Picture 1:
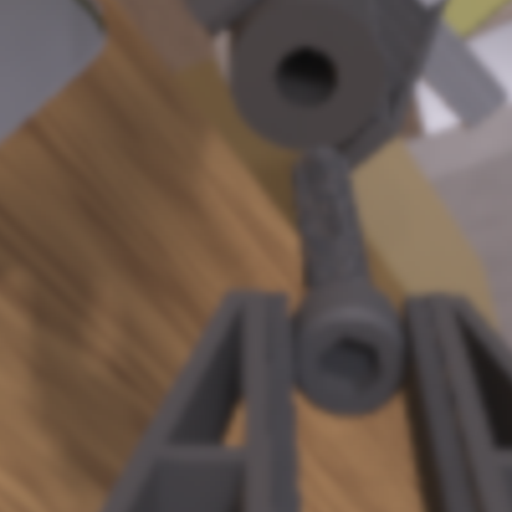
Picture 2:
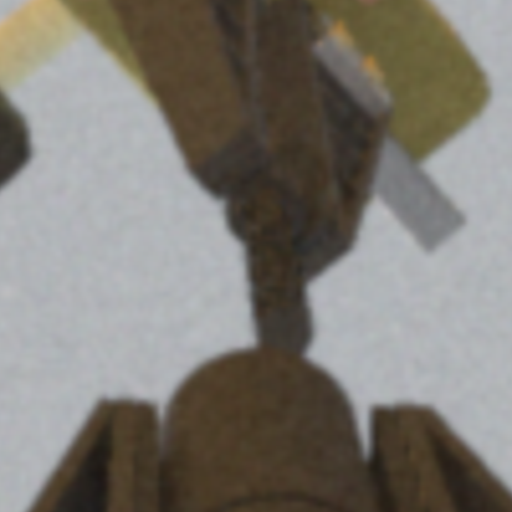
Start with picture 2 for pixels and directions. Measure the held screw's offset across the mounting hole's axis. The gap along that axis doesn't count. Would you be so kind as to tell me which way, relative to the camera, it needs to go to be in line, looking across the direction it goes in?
Away from the camera
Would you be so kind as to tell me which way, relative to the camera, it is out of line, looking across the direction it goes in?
Toward the camera
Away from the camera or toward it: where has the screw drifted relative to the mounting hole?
Toward it
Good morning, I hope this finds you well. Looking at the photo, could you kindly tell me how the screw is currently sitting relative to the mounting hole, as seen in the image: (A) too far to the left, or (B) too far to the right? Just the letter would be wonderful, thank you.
B
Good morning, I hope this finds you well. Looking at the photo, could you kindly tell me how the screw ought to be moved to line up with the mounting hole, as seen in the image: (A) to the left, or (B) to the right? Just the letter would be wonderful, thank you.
A
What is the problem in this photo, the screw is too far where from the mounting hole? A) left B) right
B
